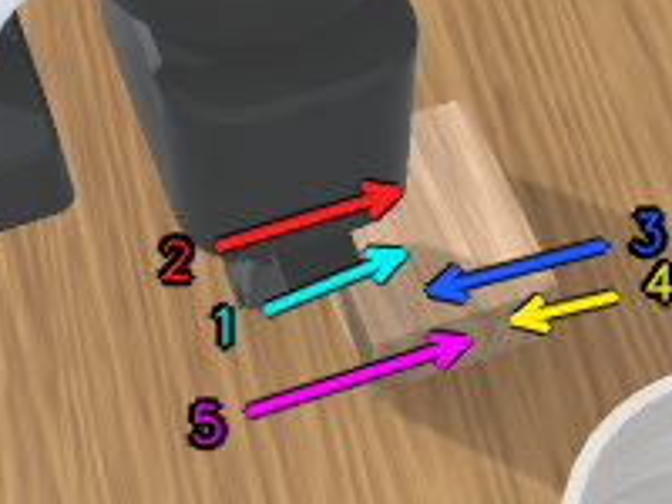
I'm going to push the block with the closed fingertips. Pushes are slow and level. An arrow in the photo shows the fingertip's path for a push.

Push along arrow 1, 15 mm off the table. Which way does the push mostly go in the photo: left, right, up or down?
right

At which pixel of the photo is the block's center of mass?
(419, 244)

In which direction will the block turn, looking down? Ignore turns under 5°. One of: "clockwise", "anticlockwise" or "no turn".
no turn
